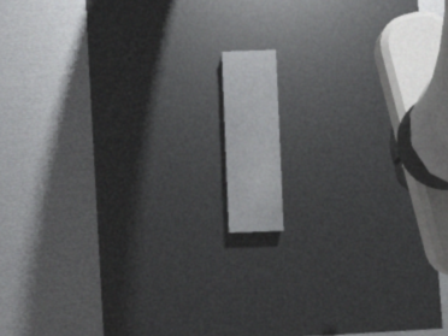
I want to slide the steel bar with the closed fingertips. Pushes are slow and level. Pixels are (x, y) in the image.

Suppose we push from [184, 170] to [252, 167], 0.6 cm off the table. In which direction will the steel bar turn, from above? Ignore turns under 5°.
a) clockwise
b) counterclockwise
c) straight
b
